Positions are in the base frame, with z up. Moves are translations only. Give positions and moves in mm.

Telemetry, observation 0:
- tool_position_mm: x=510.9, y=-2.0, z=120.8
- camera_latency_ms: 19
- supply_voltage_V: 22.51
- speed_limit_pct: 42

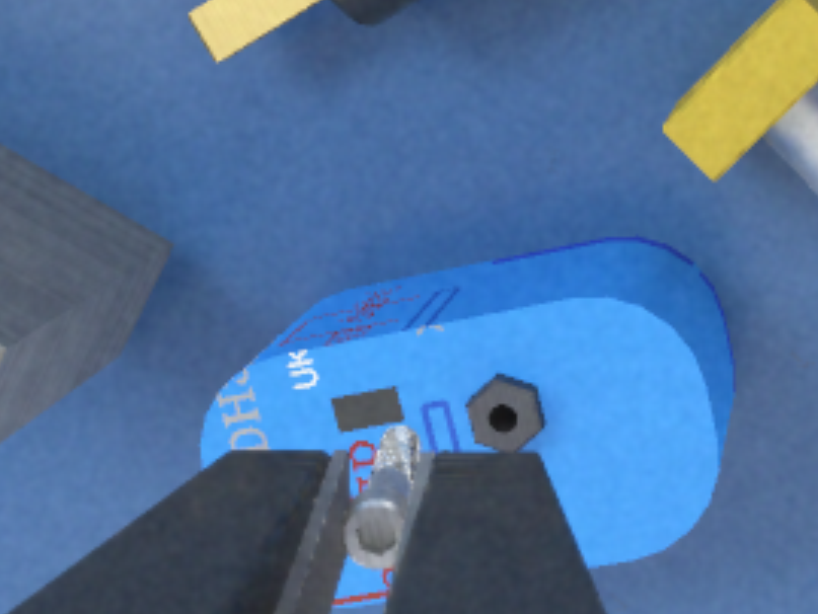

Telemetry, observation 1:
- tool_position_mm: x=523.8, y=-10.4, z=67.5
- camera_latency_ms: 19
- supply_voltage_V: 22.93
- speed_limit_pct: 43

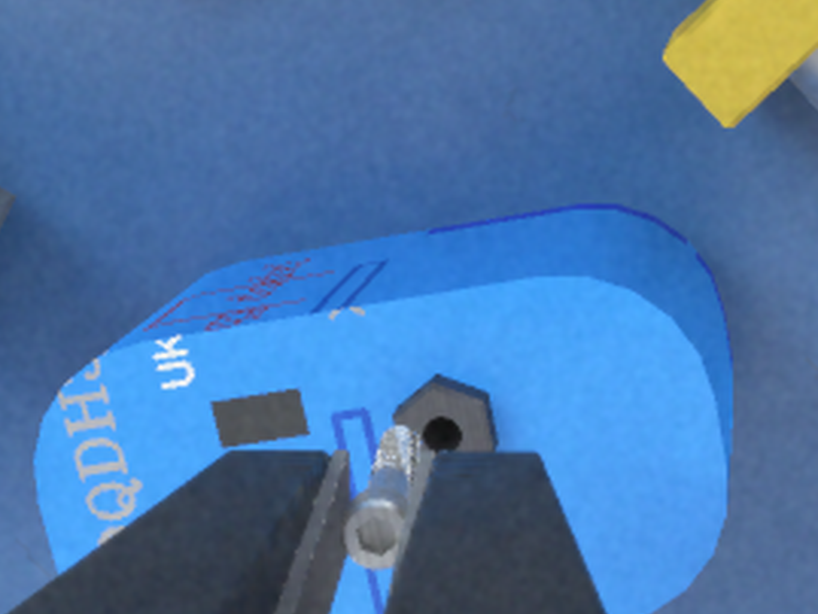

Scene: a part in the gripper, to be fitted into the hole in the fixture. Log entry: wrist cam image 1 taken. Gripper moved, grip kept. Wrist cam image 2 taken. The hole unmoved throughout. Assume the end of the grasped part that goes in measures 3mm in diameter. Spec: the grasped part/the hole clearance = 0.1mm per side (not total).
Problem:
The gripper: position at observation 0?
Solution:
x=510.9, y=-2.0, z=120.8

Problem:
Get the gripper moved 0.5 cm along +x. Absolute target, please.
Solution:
x=528.8, y=-10.4, z=67.5
